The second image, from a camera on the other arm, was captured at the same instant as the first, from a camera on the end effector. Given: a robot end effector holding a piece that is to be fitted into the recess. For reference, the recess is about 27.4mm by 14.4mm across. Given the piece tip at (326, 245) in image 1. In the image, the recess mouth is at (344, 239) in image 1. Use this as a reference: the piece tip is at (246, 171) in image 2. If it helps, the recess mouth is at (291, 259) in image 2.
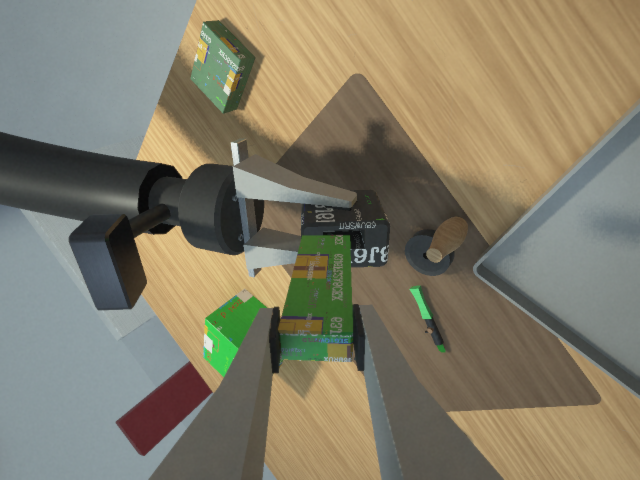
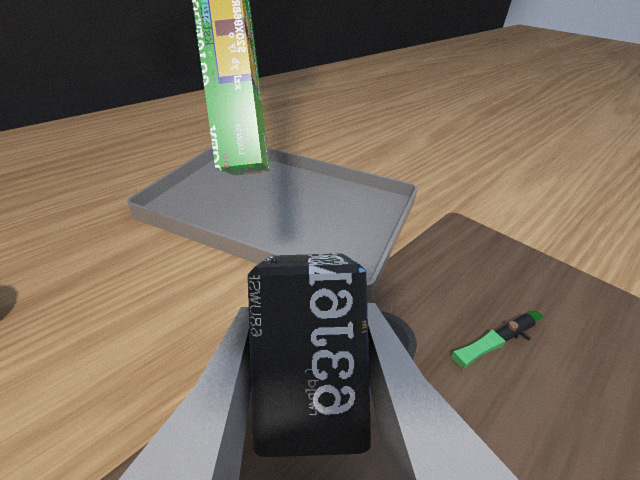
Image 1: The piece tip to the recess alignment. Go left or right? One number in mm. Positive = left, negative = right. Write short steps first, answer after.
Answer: Tip at (326, 245), recess at (344, 239)
Gap along the axis ≈ 30.1 mm
Pushed straight in, it lands at (324, 222)
Its miss has a component of 17.7 px left
Scale that way ≈ 1.56 px/mm
Offset = 17.7 / 1.56 = 11.3 mm
So: -11.3

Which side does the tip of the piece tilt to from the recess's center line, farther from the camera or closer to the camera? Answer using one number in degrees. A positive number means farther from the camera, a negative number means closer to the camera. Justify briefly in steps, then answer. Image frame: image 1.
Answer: Tip at (326, 245)
50 mm back along its center line: (321, 294)
If it were straight, that would be at (331, 301)
The difference has a component of 8.3 px closer to the camera
At about 1.8 px/mm, that's 8.3 / 1.8 = 4.6 mm
Its back end leans asin(4.6 / 50) = 5° that way, so its tip points farther from the camera
So: 5

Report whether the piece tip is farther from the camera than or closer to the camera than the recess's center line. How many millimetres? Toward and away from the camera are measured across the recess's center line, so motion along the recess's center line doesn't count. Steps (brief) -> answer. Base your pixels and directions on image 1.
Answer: Image 1: tip at (326, 245), recess at (344, 239)
Image 2: tip at (246, 171), recess at (291, 259)
Let g be the gap along the axis, d the offset away from image 1's camera, and s the offset to the right in image 1
s ≈ -11.3 mm
In image 1 it looks 1.5 mm out along the axis: 0.49 g + 0.87 d + 0.04 s = 1.5
In image 2 it looks 29.1 mm out along the axis: 1.0 g + 0.01 d + 0.08 s = 29.1
Solving: g = 30.2 mm, d = -14.7 mm
So: Closer, 14.7 mm

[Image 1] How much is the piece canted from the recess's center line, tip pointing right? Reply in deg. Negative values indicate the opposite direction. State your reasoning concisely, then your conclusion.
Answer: Tip at (326, 245)
50 mm back along its center line: (321, 294)
If it were straight, that would be at (331, 301)
The difference has a component of 8.8 px left
At about 2.25 px/mm, that's 8.8 / 2.25 = 3.9 mm
Its back end leans asin(3.9 / 50) = 4° that way, so its tip points right
So: 4

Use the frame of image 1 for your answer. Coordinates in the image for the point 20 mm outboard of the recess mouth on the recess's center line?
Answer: (347, 256)

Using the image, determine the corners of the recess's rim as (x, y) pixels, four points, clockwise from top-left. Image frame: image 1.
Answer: (323, 230), (365, 229), (364, 248), (323, 250)

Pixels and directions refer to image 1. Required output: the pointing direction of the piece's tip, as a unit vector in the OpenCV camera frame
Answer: [0.08, -0.41, 0.91]

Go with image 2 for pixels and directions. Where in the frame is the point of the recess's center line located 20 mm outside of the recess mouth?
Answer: (290, 204)

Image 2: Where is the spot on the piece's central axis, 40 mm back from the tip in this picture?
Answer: (229, 42)

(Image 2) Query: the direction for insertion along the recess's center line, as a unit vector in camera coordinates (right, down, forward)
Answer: [0.03, 1.00, 0.02]

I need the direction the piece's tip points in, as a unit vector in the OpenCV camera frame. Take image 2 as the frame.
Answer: [0.11, 0.99, 0.11]

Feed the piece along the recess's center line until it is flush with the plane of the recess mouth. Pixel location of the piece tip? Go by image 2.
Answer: (249, 263)
